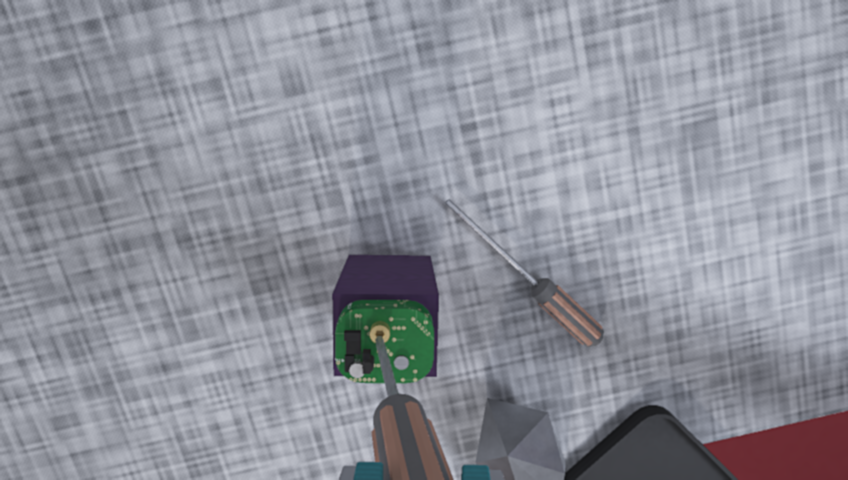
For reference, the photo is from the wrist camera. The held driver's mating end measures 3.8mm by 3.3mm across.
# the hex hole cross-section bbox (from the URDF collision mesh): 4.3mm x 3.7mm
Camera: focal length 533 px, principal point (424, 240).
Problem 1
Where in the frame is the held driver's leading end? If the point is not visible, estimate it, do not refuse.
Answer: (379, 339)

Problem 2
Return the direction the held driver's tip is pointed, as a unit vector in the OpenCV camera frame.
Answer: [-0.16, -0.11, 0.98]

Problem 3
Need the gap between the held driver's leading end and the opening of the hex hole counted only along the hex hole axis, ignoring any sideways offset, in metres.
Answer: 0.006

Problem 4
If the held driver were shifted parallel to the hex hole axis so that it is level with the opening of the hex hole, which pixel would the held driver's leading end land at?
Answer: (379, 334)

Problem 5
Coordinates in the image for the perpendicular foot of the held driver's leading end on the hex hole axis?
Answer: (379, 339)

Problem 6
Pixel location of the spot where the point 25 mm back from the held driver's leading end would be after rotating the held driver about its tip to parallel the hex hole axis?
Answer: (376, 364)

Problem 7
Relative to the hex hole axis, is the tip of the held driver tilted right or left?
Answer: left

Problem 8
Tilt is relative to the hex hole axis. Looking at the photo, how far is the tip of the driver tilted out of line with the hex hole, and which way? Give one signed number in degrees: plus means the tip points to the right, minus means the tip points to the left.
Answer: -5.9°

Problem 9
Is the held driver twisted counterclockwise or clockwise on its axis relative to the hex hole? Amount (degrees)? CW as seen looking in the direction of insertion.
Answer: Hard to tell from this view: somewhere between 17.0° clockwise and 13.0° counterclockwise. I'd look again from closer, or from another side.

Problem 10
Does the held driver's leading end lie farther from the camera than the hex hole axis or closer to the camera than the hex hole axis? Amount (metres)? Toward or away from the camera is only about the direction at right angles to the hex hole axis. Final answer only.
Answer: 0.000 m

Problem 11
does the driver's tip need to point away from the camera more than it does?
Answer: no

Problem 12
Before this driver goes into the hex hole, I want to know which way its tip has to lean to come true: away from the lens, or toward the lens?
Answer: Toward the lens

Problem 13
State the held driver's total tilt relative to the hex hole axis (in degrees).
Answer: 8.9
